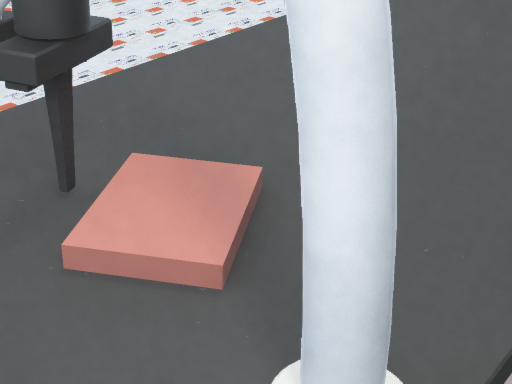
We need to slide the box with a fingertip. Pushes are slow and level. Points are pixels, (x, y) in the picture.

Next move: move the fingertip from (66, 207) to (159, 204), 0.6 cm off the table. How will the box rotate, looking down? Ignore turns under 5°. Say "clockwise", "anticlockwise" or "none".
clockwise
